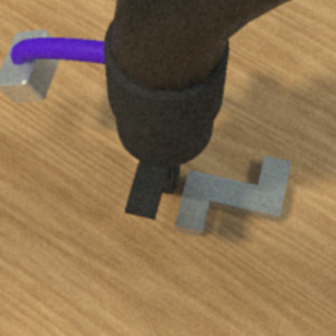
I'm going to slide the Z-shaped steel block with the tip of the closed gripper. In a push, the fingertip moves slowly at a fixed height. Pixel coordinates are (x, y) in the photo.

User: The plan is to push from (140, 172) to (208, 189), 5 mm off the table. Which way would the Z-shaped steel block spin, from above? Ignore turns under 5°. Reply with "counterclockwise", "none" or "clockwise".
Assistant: none
